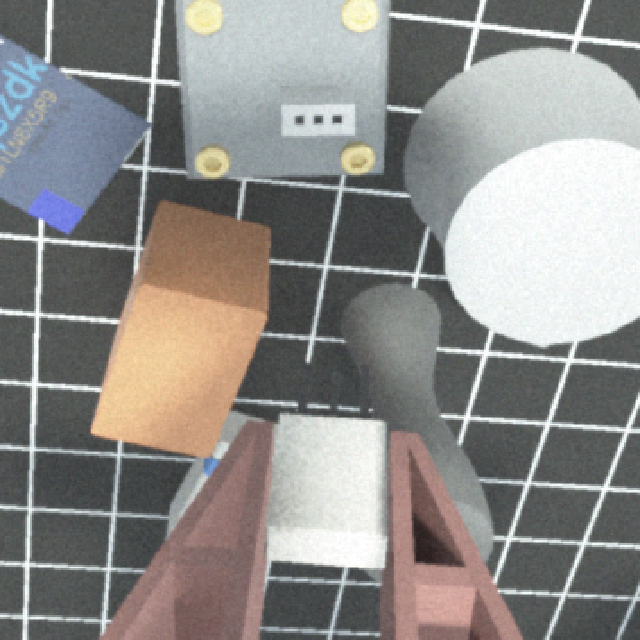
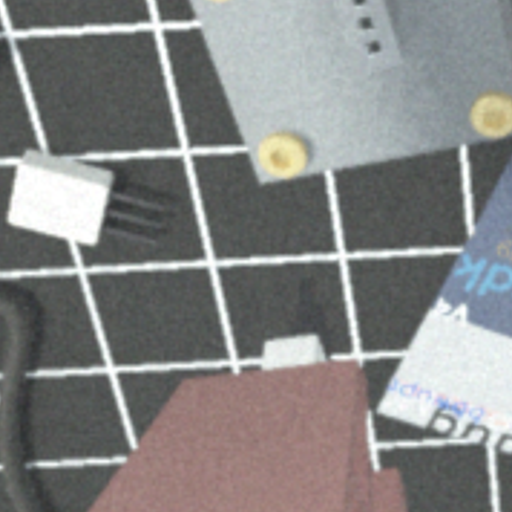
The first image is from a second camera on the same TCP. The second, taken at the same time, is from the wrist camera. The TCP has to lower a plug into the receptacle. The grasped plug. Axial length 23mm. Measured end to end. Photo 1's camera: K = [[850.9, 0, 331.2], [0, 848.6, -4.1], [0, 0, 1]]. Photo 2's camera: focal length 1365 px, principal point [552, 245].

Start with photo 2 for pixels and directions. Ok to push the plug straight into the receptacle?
No. Swing the plug's back end 6° closer to the camera, pivoting on its tip. Twist it 2° counterclockwise, as seen from its back end. Then guide it straight in.
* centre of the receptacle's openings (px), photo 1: [318, 120]
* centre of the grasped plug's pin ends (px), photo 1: [335, 367]
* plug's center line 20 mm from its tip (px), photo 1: [326, 522]
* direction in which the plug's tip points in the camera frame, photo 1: [0.05, -0.35, 0.93]
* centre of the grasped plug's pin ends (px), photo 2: [318, 308]
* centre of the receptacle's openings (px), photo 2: [365, 24]
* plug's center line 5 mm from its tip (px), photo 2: [313, 346]
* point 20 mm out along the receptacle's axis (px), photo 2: [353, 102]
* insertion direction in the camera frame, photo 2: [-0.04, -0.59, 0.81]
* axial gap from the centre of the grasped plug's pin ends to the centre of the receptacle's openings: 58.5 mm
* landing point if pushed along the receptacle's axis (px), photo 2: [364, 24]
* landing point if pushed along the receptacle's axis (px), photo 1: [318, 119]
